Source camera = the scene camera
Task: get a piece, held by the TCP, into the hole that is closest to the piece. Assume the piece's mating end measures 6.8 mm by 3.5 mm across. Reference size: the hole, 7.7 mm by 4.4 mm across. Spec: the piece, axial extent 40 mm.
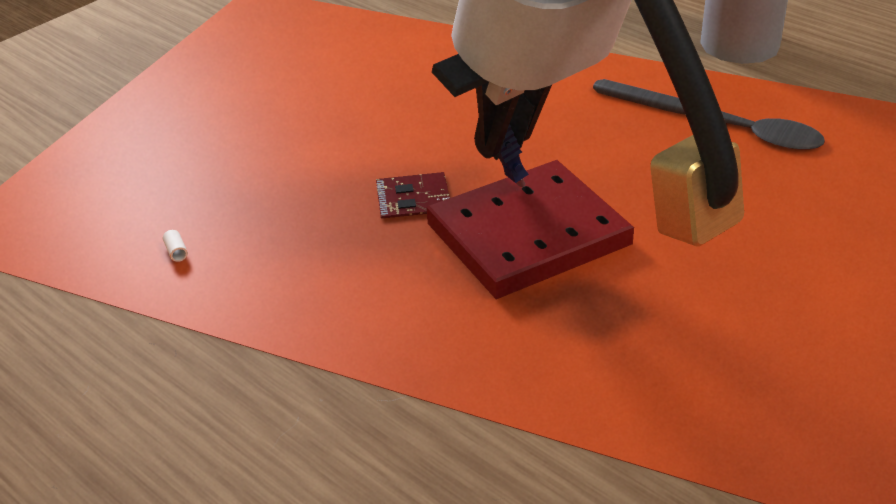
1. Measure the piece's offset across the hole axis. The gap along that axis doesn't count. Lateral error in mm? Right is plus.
-3.5 mm
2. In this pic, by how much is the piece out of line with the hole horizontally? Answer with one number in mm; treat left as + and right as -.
+3.5 mm
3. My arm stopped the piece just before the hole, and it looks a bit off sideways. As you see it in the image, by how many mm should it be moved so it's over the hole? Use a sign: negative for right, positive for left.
-3.5 mm
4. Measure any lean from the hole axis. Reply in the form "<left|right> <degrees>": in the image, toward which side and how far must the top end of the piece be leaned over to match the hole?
right 21
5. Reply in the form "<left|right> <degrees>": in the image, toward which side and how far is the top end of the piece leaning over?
left 21
